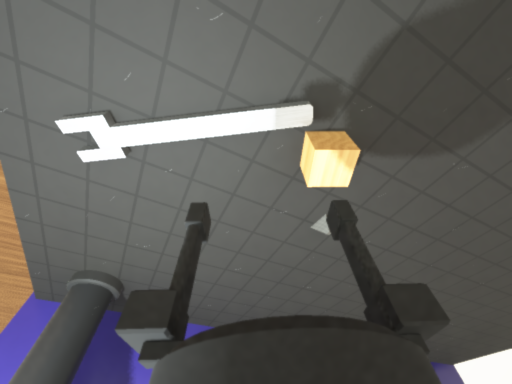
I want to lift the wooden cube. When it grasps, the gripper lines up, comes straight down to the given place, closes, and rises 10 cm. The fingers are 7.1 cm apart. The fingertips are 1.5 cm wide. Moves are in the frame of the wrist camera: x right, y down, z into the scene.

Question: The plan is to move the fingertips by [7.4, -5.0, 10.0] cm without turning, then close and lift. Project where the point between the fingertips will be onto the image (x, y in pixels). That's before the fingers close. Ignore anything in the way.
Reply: [333, 155]

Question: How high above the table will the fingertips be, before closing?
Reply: 2.5 cm

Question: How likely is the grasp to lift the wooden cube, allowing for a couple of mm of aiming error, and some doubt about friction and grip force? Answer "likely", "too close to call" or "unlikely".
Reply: likely

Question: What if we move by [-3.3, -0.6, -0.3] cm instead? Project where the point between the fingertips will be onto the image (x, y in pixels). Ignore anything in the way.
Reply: [213, 202]

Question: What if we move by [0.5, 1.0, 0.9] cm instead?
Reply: [276, 225]

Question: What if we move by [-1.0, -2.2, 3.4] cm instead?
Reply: [253, 177]

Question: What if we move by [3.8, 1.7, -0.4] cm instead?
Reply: [334, 241]

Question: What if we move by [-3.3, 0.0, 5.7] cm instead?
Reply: [226, 205]

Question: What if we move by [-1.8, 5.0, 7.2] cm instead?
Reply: [244, 258]

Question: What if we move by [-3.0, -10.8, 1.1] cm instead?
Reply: [222, 44]
